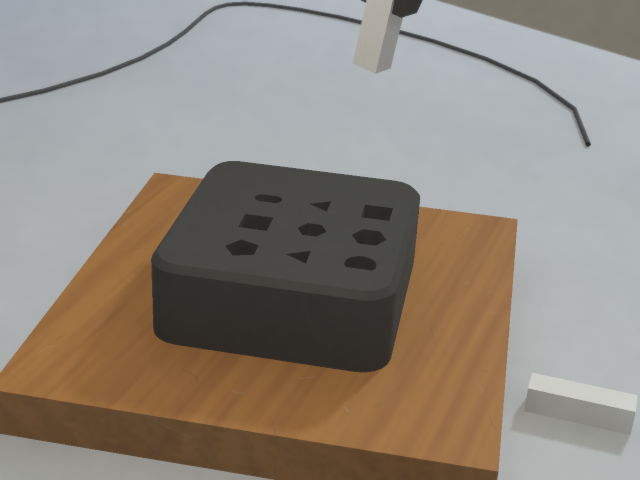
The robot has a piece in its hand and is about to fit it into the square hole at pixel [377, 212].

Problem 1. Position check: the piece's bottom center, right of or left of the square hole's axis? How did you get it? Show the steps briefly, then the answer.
Bottom at (371, 65), square hole at (377, 212)
Gap along the axis ≈ 42.1 mm
Pushed straight in, it lands at (361, 201)
Its miss has a component of 16.2 px left
Scale that way ≈ 3.43 px/mm
Offset = 16.2 / 3.43 = 4.7 mm
So: left
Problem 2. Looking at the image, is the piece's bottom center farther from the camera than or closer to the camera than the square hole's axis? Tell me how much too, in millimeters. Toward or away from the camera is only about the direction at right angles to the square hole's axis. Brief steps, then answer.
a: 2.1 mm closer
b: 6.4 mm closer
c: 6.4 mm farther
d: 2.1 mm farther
Bottom at (371, 65), square hole at (377, 212)
Gap along the axis ≈ 42.1 mm
Pushed straight in, it lands at (361, 201)
Its miss has a component of 9.9 px farther from the camera
Scale that way ≈ 1.55 px/mm
Offset = 9.9 / 1.55 = 6.4 mm
So: c
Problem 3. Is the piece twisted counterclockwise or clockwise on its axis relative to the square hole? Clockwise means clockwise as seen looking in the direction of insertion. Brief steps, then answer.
Across its bottom, its midline runs from (360, 60) to (383, 71)
Matched to the square hole, that would run from (358, 62) to (385, 69)
So it's rolled about 25° clockwise
So: clockwise
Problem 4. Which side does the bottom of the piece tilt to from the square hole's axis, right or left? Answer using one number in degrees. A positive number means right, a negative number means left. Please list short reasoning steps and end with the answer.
Bottom at (371, 65)
10 mm back along its center line: (379, 32)
If it were straight, that would be at (374, 31)
The difference has a component of 5.4 px right
At about 3.68 px/mm, that's 5.4 / 3.68 = 1.5 mm
Its back end leans asin(1.5 / 10) = 9° that way, so its bottom points left
So: -9
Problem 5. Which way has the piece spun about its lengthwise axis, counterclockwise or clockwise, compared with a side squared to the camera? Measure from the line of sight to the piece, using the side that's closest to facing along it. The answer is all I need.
clockwise
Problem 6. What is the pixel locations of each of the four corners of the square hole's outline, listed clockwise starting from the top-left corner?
(365, 204), (393, 208), (389, 220), (360, 217)
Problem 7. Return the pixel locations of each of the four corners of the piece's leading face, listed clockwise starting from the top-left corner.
(352, 63), (368, 58), (390, 68), (375, 73)
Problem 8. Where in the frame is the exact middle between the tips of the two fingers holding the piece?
(387, 6)
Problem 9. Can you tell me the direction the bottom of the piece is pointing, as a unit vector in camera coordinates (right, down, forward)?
[-0.19, 0.85, 0.50]
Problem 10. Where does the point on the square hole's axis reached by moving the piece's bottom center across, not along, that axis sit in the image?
(388, 75)
